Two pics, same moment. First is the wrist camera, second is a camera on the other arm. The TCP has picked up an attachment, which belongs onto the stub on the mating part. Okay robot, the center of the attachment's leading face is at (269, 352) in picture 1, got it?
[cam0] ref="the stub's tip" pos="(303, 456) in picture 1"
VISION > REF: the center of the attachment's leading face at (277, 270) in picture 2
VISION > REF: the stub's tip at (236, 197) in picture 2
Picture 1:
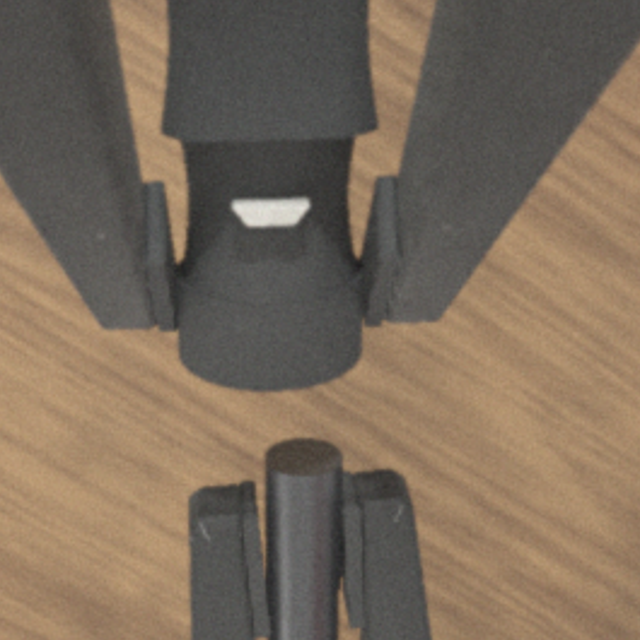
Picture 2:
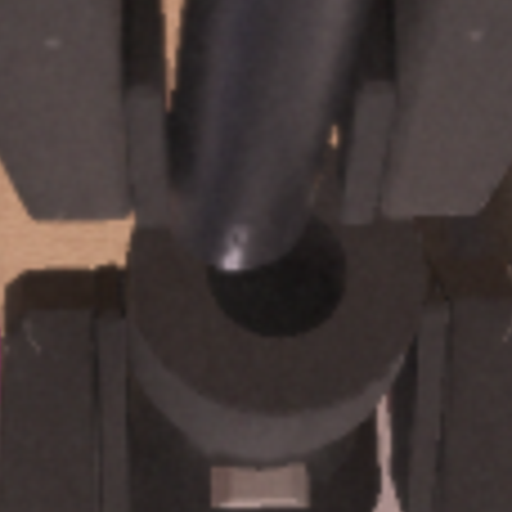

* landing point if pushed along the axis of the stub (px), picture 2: (297, 193)
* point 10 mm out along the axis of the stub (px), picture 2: (225, 254)
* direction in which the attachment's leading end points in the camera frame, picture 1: [0.03, 0.86, 0.50]
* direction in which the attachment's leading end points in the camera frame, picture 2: [0.04, -0.24, -0.97]
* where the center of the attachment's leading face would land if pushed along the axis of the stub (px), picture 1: (271, 456)
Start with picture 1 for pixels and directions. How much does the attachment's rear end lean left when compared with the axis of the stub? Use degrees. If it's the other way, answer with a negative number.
0
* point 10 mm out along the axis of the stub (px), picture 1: (303, 382)
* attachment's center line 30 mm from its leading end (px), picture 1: (267, 87)
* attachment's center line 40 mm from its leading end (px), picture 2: (234, 431)
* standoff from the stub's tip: 13.9 mm
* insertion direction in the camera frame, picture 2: [0.04, -0.24, -0.97]
